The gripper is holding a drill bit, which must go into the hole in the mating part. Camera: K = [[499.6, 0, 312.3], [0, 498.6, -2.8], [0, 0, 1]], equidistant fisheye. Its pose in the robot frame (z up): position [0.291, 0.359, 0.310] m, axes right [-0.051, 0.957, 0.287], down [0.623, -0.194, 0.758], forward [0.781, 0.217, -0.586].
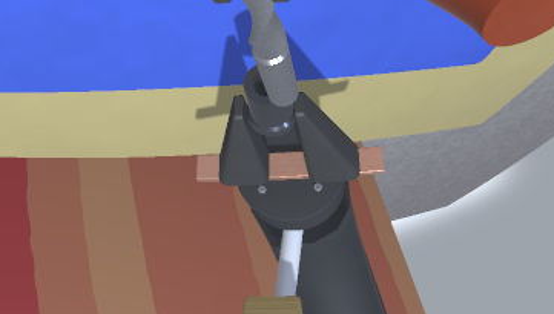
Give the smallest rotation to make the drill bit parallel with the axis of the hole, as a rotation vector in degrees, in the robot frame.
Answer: [0, -3, -4]

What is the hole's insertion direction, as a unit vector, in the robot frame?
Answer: [1.00, 0.06, -0.01]

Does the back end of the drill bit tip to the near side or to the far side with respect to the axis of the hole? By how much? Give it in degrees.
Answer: 4° to the near side

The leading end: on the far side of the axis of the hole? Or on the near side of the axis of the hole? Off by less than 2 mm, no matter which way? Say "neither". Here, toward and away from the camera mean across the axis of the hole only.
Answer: Near side

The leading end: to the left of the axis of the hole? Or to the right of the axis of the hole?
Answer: Right

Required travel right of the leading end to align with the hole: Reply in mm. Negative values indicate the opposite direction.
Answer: -6

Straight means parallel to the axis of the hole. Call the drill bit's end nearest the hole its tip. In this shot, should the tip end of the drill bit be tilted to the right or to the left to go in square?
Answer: It should be tilted to the left.

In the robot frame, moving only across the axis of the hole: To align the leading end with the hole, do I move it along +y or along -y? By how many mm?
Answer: 5 mm -y

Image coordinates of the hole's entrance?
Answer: (267, 82)

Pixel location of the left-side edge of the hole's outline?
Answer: (252, 84)

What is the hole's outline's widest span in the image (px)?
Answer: 31

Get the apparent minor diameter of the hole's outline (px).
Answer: 27

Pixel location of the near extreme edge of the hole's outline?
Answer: (269, 96)

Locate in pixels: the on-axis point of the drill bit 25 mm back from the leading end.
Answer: (276, 68)

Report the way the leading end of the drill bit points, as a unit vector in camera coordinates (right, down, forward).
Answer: [0.06, 0.54, 0.84]

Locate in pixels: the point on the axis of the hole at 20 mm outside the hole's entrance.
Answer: (263, 59)

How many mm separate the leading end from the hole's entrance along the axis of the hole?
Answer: 3 mm

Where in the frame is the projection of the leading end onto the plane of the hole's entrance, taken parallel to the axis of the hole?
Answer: (283, 96)
